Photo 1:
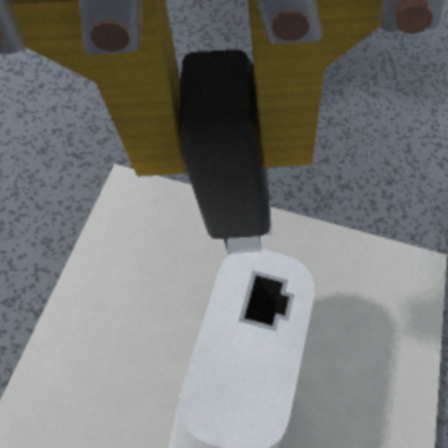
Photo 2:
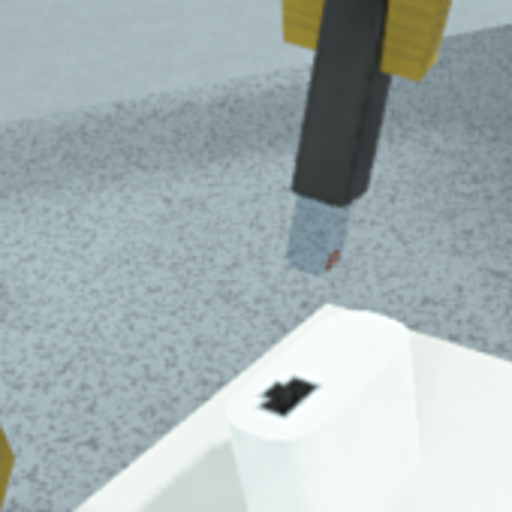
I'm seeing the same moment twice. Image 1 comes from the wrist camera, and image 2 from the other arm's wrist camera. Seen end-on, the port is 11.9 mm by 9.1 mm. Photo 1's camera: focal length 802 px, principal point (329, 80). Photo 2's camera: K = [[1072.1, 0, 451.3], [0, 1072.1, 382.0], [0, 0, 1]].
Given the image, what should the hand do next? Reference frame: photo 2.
Swing the gripped plug's tail end 18.4° to the left and 8.0° nearer to the camera, pivoting on its bottom. Twist it 16.3° clockwise, as seen from its tail end. Move the gripped plug 9.8 mm to the left and 2.3 mm further from the camera. Then guide it straight in.
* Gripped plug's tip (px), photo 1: (243, 224)
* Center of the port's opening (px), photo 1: (264, 300)
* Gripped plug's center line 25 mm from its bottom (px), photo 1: (233, 176)
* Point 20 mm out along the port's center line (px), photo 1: (279, 252)
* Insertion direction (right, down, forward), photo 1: [-0.22, 0.70, 0.68]
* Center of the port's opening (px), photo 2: (289, 396)
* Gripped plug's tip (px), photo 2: (315, 264)
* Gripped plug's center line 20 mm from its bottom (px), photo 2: (334, 167)
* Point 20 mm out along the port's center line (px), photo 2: (275, 320)
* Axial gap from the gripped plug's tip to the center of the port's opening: 33.1 mm
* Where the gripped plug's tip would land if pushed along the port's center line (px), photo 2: (335, 395)
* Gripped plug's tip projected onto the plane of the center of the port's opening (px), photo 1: (222, 309)

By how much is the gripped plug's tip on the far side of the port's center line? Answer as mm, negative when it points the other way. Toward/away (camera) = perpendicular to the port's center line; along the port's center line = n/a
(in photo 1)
-5.1
